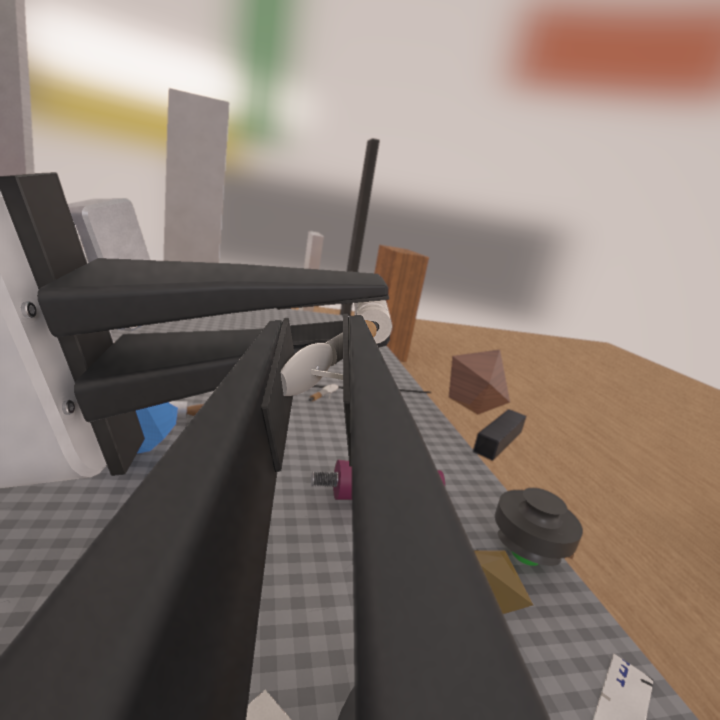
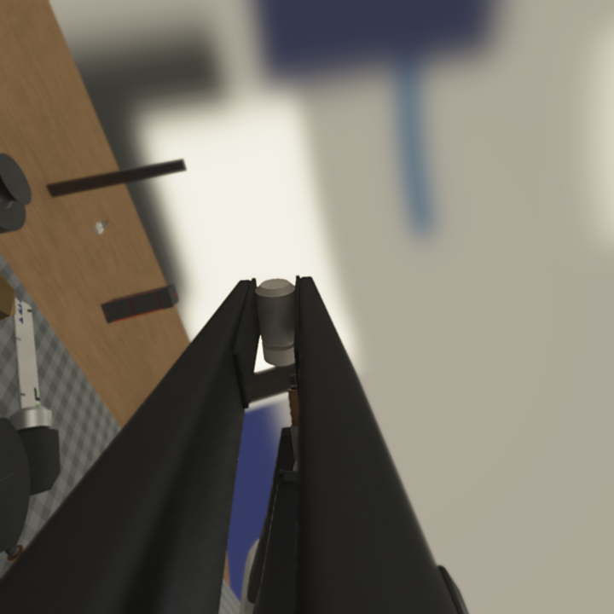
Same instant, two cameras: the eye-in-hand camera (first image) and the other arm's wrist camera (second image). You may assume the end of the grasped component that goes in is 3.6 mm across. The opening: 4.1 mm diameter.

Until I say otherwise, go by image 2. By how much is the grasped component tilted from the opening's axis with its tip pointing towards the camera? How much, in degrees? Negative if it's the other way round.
-29.3
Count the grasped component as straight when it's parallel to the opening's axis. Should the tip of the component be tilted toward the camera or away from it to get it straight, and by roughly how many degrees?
Toward the camera, 29.3°
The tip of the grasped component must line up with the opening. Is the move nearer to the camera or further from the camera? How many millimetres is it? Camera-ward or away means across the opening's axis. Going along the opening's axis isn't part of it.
0.4 mm further
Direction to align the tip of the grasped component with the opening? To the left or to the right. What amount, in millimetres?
3.6 mm left
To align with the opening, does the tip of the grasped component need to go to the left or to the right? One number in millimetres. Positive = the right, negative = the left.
-3.6
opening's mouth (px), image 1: (373, 327)
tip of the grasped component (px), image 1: (374, 325)
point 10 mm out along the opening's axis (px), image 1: (375, 338)
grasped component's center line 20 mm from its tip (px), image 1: (343, 344)
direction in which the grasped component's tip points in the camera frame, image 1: [0.45, -0.34, 0.83]
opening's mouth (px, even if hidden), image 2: (282, 355)
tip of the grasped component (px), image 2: (294, 374)
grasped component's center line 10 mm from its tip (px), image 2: (298, 404)
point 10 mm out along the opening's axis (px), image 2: (284, 380)
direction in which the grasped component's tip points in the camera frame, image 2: [-0.13, -0.99, 0.06]
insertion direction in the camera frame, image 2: [-0.05, -0.90, -0.43]
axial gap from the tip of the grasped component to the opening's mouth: 8.0 mm
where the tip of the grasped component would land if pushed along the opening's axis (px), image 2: (292, 355)
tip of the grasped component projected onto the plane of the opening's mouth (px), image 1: (372, 317)
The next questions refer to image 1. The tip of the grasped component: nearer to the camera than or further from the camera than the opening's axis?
nearer
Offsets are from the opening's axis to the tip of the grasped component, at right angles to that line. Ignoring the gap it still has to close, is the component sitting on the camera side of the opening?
Yes
